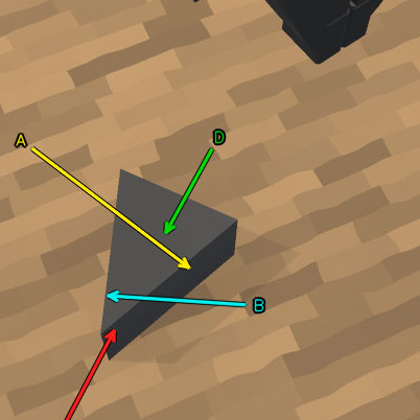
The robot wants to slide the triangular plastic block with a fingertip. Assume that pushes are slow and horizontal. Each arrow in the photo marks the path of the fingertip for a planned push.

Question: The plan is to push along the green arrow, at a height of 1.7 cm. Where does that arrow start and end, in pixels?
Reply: From (211, 149) to (166, 232)

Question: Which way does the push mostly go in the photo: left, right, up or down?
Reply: down

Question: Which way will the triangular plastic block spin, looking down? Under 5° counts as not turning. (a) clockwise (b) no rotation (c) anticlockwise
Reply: b
